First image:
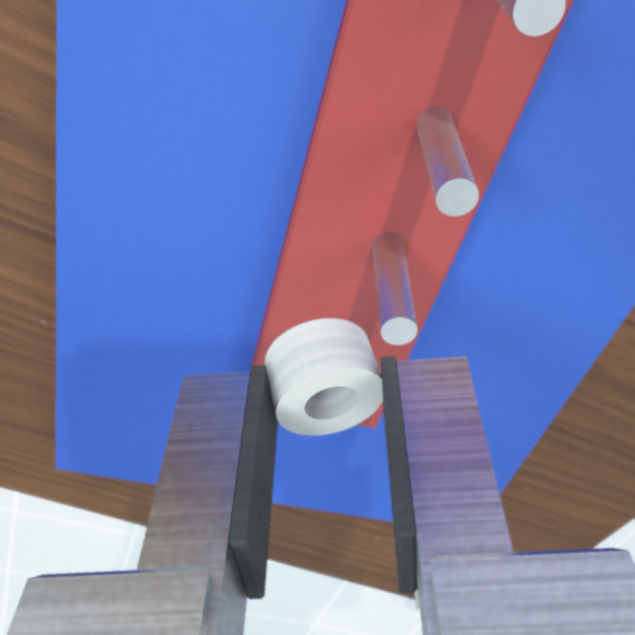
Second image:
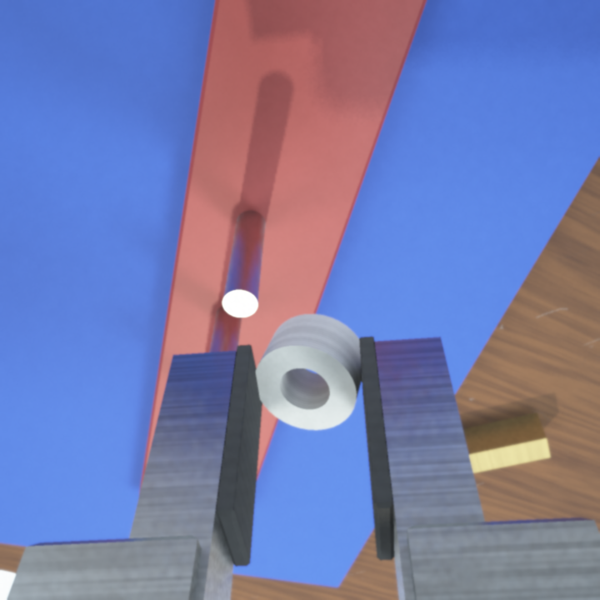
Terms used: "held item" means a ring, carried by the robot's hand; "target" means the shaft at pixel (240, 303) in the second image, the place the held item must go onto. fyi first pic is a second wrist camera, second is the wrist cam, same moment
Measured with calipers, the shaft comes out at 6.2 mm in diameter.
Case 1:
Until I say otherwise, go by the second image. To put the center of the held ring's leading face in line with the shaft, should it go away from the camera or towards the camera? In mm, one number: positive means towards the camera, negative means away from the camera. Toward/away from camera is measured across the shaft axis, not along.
2.4

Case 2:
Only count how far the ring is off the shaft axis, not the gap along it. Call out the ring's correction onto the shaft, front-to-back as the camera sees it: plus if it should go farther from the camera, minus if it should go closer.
-2.4 mm

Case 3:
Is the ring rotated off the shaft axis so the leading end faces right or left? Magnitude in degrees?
Right, 14°

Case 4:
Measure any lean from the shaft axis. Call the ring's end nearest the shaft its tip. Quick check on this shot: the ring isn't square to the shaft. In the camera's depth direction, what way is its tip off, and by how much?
Away from the camera, 8°

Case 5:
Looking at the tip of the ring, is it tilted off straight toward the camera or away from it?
Away

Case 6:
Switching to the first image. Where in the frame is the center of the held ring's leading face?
(316, 353)

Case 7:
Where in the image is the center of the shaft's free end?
(398, 331)

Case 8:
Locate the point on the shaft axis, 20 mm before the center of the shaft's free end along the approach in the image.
(410, 419)

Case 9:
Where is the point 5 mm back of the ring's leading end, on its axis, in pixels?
(324, 378)

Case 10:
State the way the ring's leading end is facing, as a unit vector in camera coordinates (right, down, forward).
[-0.23, -0.72, 0.65]

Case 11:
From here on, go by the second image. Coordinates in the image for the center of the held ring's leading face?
(318, 354)

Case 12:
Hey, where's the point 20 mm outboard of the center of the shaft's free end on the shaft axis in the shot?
(229, 386)

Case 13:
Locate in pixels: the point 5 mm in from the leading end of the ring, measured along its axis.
(311, 371)

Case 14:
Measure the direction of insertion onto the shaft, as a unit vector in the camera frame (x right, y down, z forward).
[0.01, -0.63, 0.78]

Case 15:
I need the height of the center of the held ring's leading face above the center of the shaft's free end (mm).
9.4 mm

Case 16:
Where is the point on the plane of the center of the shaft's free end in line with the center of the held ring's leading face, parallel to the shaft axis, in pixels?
(317, 318)

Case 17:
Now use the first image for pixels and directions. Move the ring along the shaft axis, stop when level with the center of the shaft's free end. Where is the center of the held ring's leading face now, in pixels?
(317, 315)

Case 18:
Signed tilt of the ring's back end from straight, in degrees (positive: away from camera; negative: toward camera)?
+10°

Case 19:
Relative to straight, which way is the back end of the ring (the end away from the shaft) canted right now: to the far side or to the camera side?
Far side
